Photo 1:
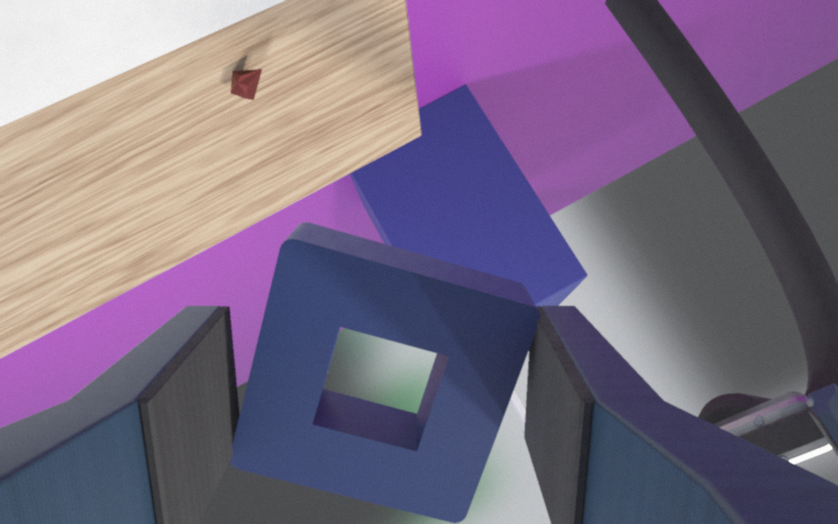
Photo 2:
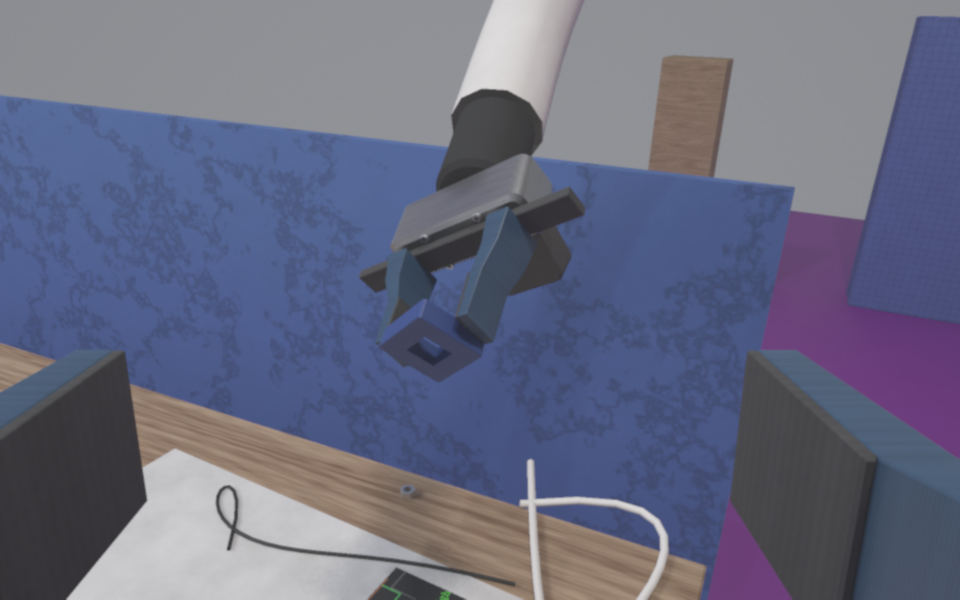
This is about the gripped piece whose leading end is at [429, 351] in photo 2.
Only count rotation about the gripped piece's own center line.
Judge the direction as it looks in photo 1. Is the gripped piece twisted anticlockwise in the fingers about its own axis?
no
